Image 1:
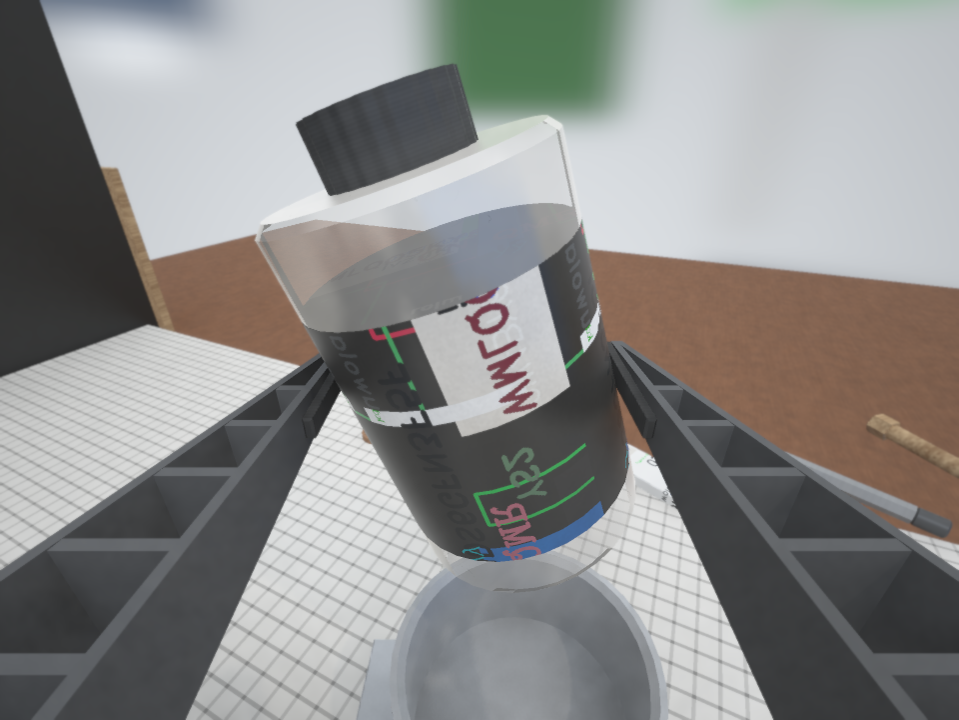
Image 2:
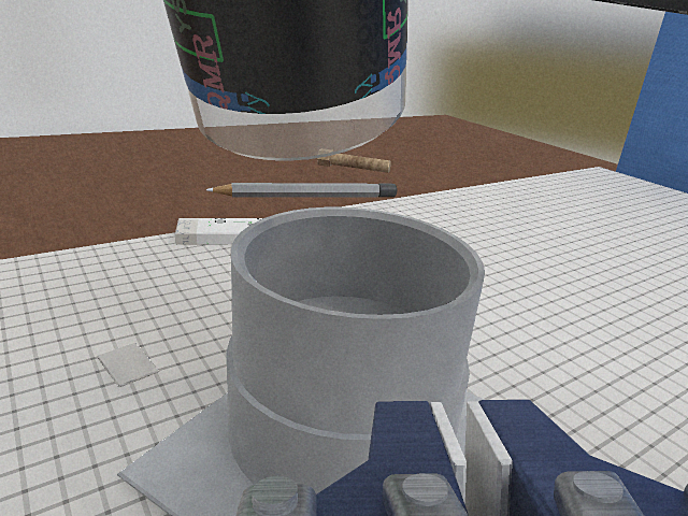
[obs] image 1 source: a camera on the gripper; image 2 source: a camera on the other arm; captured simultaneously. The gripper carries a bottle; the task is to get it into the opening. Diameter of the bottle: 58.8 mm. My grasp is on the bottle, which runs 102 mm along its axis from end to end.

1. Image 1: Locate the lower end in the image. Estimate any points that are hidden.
[527, 495]
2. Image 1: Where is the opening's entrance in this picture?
[525, 657]
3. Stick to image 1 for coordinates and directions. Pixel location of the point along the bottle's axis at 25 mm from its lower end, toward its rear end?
[502, 428]
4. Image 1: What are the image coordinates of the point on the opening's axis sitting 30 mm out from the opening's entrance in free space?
[531, 586]
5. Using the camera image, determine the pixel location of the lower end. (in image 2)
[302, 109]
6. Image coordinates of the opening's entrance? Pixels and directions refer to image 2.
[358, 251]
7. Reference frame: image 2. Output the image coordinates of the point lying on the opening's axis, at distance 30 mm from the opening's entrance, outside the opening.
[367, 151]
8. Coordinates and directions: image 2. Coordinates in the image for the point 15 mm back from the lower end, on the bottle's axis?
[295, 57]
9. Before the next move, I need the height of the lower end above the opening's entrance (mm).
37.4 mm
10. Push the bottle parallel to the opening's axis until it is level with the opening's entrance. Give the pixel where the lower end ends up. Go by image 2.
[297, 230]
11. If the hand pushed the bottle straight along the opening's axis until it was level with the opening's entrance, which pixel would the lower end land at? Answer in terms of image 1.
[521, 582]
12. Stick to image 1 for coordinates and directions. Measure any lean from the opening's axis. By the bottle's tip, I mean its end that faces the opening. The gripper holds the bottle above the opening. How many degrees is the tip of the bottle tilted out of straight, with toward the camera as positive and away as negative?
-5°
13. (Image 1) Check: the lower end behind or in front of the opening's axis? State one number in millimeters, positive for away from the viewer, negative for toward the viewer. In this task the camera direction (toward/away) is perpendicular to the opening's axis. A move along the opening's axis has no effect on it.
22.7
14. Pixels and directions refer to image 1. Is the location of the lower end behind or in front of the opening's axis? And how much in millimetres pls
Behind, 22.7 mm
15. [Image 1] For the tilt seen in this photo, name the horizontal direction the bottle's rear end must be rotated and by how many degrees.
Right, 17°
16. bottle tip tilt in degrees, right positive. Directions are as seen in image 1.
17
